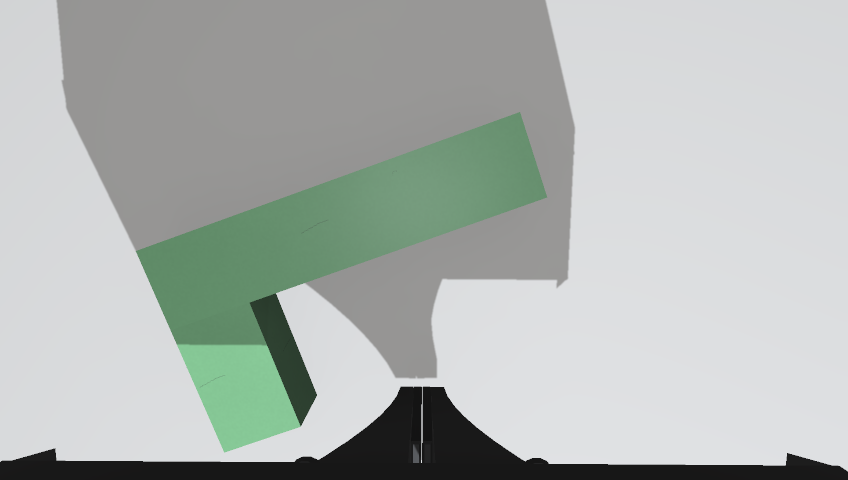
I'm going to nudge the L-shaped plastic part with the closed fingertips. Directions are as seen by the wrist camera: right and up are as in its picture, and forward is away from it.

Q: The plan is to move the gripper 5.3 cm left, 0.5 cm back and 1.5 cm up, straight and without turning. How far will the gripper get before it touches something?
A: About 2.8 cm

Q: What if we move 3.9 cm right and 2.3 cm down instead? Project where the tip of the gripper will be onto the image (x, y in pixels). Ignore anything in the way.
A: (560, 476)

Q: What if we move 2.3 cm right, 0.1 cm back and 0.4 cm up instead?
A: (505, 381)
